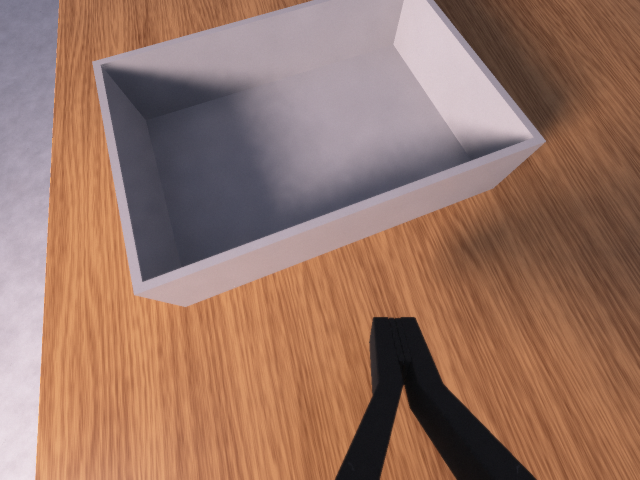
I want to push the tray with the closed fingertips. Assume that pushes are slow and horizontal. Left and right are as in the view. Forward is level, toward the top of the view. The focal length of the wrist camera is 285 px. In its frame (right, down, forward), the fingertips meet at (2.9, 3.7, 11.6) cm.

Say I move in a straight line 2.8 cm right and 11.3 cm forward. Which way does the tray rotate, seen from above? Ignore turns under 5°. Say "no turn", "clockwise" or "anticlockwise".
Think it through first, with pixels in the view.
The push goes from (391, 330) to (426, 108).
In the view, it goes mostly up.
The center of mass is at (306, 138). Projected to the push's height, it's at (304, 111).
The push's line passes right of the center of mass.
Pushing up, right of the center of mass, turns it counterclockwise.
Answer: anticlockwise

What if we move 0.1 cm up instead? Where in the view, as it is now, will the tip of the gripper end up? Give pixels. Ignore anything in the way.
(392, 330)

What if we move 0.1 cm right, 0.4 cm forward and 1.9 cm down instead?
(383, 322)

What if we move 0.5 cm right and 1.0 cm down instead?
(397, 331)

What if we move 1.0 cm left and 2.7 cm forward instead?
(364, 266)

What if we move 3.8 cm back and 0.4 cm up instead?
(403, 445)

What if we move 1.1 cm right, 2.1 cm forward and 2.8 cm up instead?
(437, 261)

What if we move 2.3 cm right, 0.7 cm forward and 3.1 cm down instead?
(421, 318)
